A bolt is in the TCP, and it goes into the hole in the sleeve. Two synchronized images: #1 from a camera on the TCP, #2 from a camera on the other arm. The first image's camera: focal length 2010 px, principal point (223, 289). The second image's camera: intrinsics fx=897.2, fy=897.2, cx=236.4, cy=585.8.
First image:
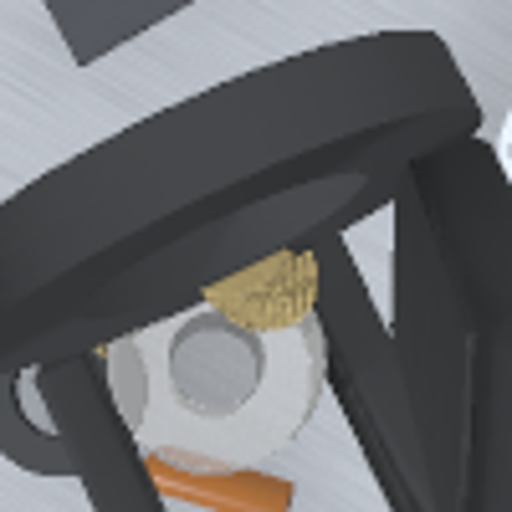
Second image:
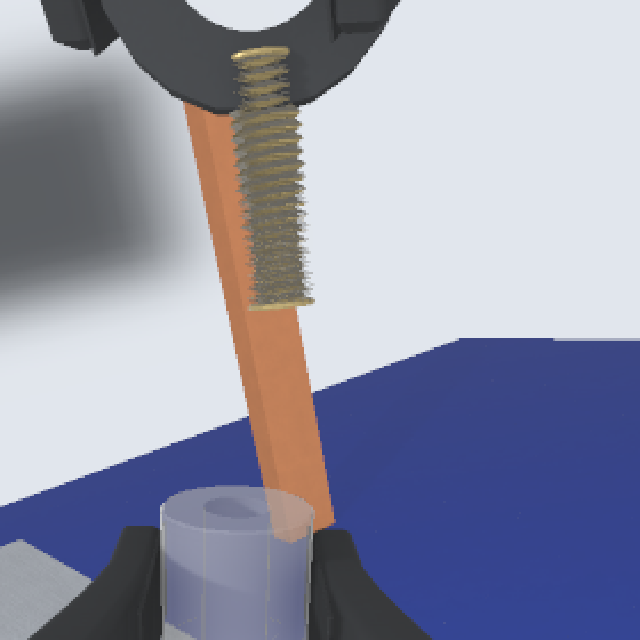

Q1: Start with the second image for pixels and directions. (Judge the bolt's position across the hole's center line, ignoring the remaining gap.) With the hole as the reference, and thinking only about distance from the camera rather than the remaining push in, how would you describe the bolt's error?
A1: Further from the camera than the target
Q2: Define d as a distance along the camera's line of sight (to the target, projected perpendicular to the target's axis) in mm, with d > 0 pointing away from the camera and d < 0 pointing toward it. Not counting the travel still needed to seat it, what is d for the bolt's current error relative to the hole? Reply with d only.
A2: 3.0
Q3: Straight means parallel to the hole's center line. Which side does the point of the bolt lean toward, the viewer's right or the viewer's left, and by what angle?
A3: The viewer's right, 7°
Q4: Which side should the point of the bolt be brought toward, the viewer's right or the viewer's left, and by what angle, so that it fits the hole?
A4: The viewer's left, 7°
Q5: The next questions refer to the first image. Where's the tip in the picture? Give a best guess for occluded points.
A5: (266, 280)
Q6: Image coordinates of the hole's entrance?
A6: (216, 359)
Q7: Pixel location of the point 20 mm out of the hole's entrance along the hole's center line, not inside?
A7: (220, 343)
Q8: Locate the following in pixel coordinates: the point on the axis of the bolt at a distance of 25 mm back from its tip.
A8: (236, 246)
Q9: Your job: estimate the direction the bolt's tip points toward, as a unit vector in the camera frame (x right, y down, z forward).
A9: [0.12, 0.10, 0.99]
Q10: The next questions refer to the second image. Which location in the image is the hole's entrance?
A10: (237, 506)
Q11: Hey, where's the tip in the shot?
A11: (281, 307)
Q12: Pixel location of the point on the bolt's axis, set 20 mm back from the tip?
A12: (268, 154)
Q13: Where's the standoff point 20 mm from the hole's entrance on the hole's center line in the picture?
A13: (239, 374)
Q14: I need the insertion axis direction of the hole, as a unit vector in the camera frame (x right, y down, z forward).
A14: [-0.02, 0.92, 0.39]
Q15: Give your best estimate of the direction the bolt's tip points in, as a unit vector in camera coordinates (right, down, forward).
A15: [0.11, 0.94, 0.33]
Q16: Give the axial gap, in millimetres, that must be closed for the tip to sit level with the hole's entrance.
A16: 29.2 mm
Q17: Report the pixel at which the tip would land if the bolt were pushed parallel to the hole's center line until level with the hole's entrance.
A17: (274, 501)
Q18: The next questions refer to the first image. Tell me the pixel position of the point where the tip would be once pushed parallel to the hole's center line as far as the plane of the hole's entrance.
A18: (254, 311)
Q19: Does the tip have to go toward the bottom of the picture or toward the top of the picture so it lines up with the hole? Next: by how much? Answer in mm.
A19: 5.1 mm down
